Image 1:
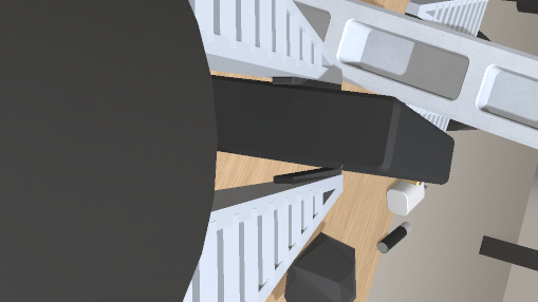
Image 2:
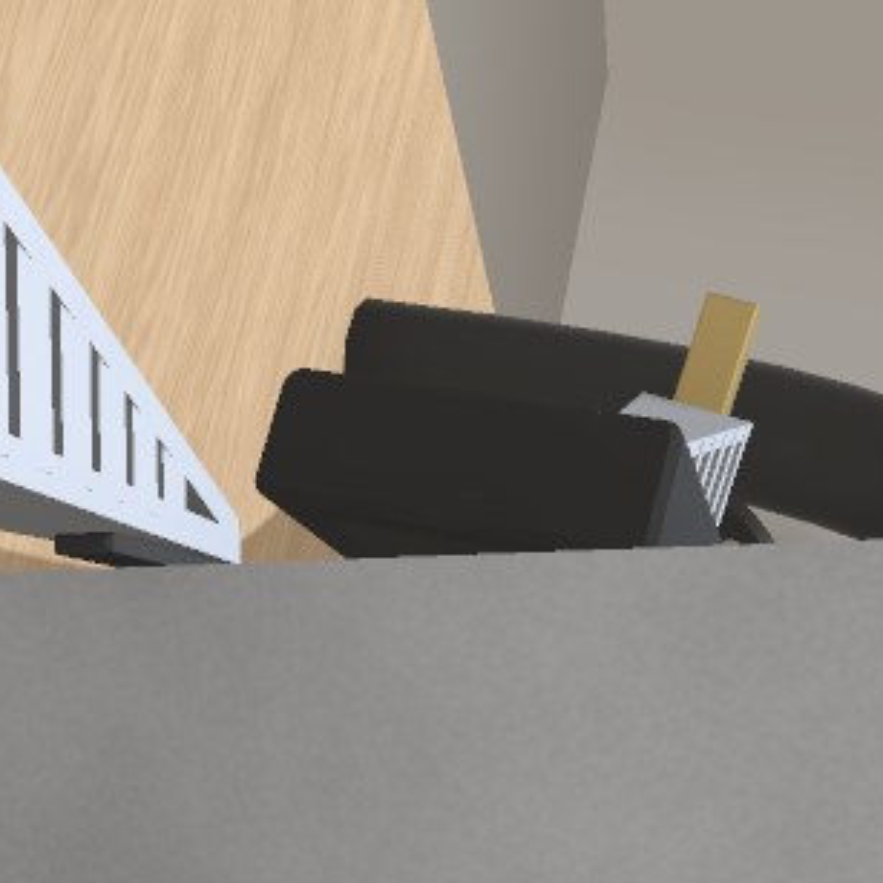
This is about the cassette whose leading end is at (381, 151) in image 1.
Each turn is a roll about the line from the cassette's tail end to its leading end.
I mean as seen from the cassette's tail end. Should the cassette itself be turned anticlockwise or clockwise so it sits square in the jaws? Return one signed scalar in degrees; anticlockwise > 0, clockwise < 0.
+7
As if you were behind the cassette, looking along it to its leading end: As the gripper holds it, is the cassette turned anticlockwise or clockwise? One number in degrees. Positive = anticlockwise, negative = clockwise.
-7
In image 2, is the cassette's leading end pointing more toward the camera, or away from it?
Toward
